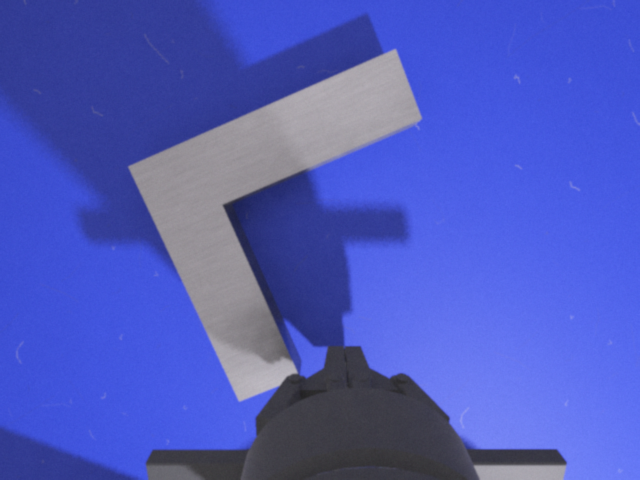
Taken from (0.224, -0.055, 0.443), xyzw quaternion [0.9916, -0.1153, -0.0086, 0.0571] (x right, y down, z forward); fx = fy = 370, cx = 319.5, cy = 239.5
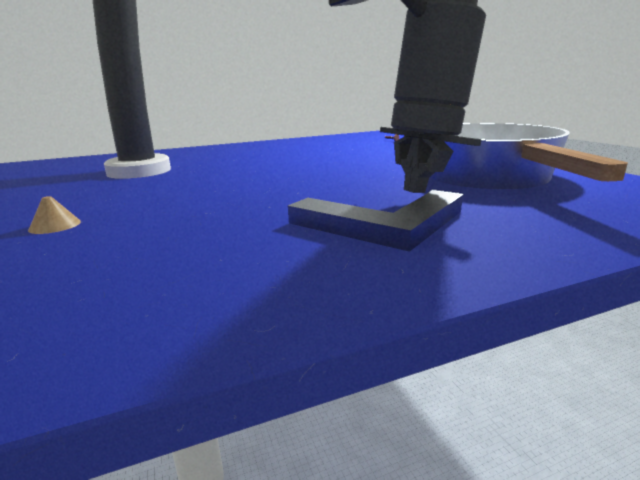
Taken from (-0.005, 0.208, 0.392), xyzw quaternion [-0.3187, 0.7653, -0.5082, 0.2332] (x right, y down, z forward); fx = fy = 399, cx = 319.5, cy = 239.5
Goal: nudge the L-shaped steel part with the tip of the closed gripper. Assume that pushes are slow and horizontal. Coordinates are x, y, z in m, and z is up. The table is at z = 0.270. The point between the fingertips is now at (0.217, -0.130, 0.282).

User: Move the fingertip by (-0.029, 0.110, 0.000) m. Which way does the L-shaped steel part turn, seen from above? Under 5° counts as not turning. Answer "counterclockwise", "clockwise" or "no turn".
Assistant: no turn

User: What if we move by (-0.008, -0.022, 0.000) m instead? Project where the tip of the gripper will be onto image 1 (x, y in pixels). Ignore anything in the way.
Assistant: (337, 409)

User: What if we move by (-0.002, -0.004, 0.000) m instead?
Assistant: (342, 370)

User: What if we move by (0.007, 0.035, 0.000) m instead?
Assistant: (342, 284)

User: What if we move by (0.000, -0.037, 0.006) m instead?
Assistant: (363, 444)
